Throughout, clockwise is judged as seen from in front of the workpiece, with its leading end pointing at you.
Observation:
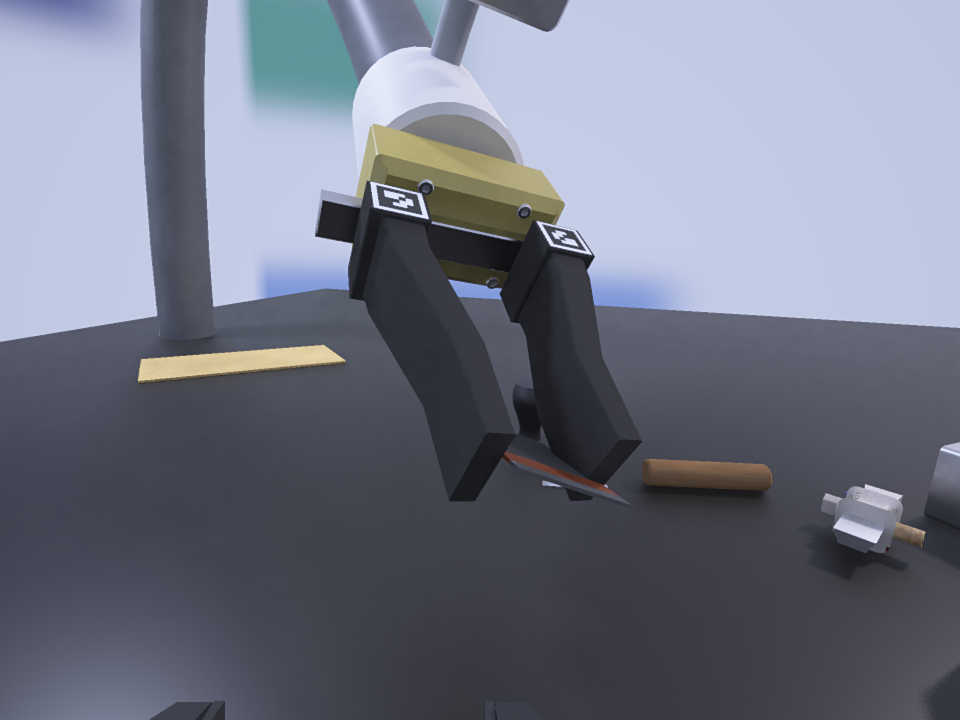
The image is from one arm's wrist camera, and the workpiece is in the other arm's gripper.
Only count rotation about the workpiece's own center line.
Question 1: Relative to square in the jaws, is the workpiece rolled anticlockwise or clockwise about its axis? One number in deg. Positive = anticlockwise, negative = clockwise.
-15
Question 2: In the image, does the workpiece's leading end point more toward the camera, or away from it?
Toward
